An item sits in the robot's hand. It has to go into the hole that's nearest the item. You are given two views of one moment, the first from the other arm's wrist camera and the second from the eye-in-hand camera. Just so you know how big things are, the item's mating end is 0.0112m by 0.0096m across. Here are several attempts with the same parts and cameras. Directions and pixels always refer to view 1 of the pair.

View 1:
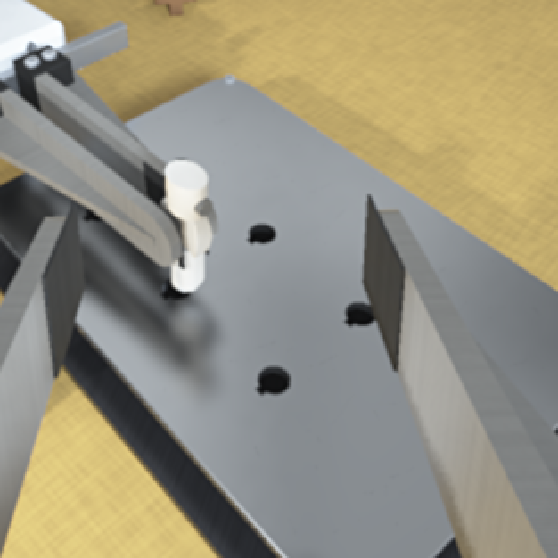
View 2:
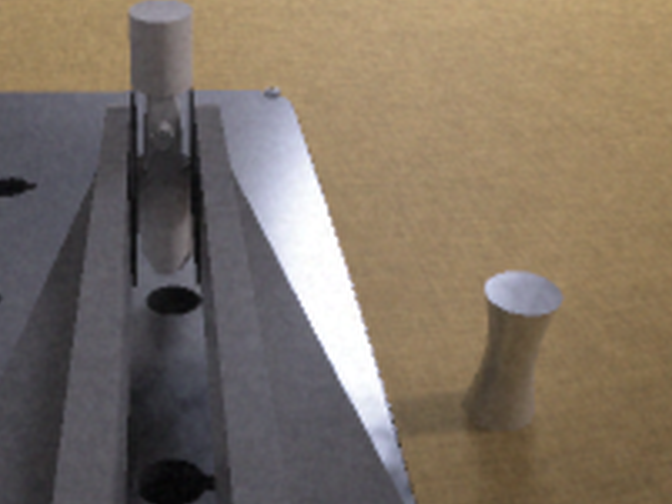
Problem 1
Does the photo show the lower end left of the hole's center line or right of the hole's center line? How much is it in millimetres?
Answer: right, 4.1 mm

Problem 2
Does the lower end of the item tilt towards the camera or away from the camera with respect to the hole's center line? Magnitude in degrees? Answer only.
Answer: 0°

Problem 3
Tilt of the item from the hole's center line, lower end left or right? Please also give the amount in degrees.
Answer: 0°

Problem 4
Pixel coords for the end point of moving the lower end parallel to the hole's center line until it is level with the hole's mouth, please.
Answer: (190, 294)

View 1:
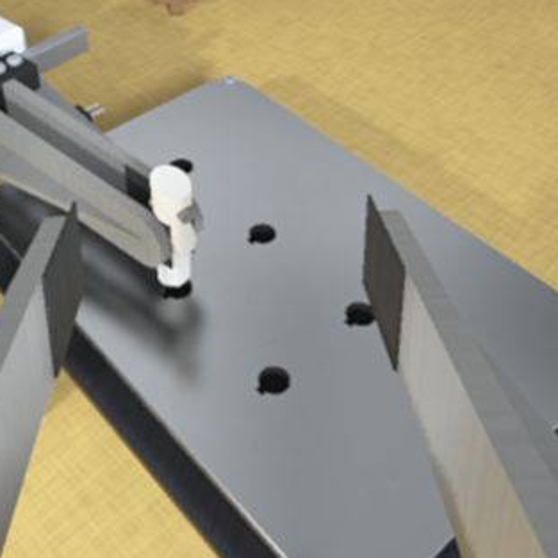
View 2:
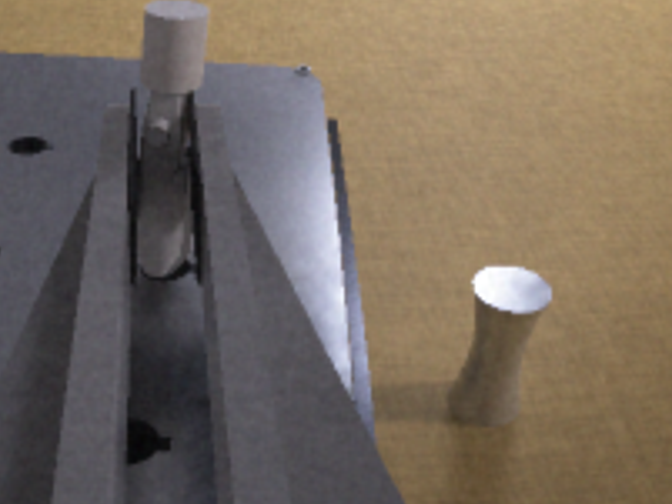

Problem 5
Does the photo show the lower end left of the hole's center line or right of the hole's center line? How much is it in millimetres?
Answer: left, 0.2 mm

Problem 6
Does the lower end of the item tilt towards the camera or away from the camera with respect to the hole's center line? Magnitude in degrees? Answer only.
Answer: away, 5°

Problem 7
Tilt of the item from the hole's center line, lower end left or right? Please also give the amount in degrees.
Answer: 0°

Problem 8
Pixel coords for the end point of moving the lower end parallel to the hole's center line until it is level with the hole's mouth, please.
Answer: (177, 281)
